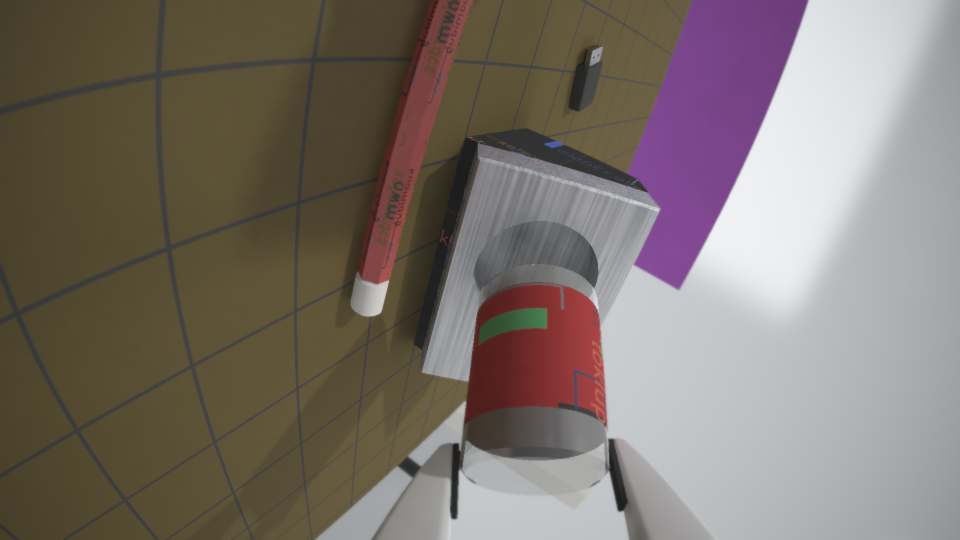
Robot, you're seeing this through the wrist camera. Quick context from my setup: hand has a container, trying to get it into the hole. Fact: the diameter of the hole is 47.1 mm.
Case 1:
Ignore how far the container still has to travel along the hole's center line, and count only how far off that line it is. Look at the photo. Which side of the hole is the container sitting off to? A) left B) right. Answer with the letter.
A
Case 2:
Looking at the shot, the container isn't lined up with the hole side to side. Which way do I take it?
Right
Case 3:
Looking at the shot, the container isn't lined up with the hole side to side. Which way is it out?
Left
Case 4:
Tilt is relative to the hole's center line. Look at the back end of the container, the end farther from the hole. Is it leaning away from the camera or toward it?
Away
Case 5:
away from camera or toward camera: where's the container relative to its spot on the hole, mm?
away from camera, 4.6 mm
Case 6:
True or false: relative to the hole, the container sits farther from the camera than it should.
True
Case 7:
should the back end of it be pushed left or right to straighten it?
right
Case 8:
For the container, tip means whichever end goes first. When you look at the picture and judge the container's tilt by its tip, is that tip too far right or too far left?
The tip is too far right.
